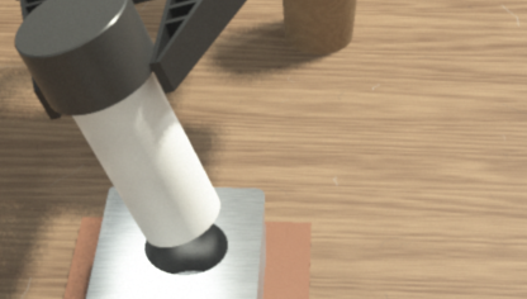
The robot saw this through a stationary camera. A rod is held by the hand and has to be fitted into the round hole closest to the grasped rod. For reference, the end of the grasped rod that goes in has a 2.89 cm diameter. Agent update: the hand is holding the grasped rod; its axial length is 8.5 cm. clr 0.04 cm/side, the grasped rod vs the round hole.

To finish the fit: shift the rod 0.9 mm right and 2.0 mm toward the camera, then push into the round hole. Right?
Not yet. Tilt the rod's top 19.1° right and 3.7° toward the camera, pivoting on its lower end. Then make that move, and push it straight in.

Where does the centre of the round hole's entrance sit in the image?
(186, 246)

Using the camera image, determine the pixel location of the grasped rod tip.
(181, 217)

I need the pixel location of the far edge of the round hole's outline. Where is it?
(183, 217)

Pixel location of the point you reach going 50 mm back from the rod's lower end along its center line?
(119, 106)

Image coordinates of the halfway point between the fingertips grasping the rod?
(103, 91)

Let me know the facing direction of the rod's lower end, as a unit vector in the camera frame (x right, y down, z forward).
[0.34, 0.67, 0.66]

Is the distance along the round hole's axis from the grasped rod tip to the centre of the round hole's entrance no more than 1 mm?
no

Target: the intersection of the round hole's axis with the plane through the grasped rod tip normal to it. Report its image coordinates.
(183, 220)

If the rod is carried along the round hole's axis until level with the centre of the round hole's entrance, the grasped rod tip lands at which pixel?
(183, 242)
